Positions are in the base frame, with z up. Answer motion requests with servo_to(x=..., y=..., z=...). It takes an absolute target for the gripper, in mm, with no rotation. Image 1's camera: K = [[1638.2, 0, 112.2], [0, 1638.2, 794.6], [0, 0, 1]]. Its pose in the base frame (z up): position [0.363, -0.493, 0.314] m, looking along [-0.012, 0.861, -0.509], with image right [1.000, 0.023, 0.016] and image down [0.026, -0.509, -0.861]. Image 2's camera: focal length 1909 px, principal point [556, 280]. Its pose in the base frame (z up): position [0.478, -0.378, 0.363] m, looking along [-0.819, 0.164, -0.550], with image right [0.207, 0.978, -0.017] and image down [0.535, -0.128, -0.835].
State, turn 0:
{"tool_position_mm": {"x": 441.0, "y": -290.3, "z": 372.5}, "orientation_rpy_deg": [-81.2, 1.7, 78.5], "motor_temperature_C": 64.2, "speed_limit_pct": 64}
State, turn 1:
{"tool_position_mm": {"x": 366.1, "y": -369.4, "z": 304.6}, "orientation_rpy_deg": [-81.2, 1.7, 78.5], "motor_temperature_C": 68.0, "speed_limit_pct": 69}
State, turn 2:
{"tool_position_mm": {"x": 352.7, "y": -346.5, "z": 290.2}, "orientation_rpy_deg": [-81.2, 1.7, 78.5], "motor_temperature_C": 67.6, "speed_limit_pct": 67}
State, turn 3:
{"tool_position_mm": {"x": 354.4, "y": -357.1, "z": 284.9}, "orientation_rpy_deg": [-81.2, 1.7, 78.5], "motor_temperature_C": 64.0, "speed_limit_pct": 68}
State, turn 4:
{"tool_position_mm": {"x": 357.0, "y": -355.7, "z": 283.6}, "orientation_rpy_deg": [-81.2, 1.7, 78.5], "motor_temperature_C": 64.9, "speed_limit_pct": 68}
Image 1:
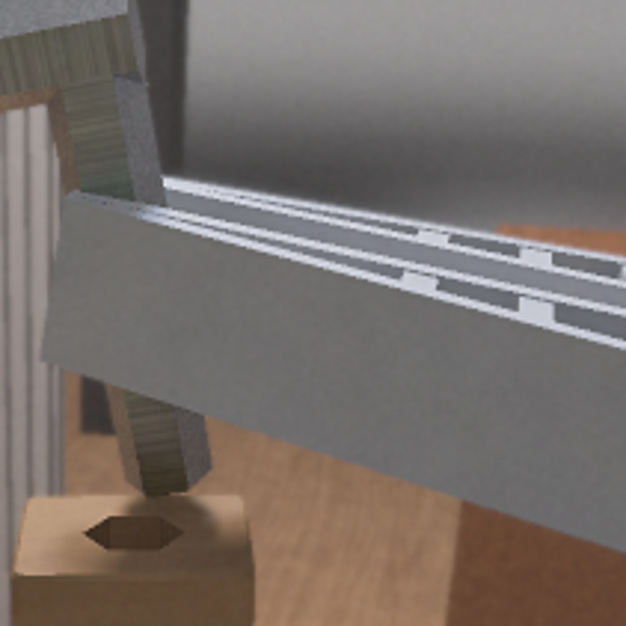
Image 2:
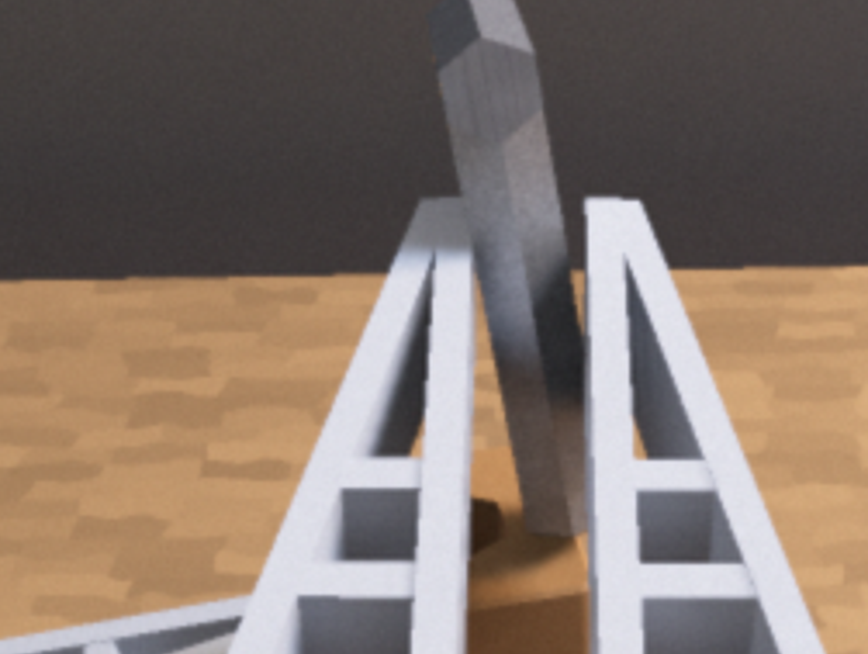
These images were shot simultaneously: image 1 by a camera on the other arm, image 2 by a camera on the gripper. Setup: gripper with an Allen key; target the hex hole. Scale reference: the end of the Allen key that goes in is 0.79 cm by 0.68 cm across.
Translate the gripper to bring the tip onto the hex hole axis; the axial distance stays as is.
servo_to(x=353.9, y=-364.2, z=283.5)
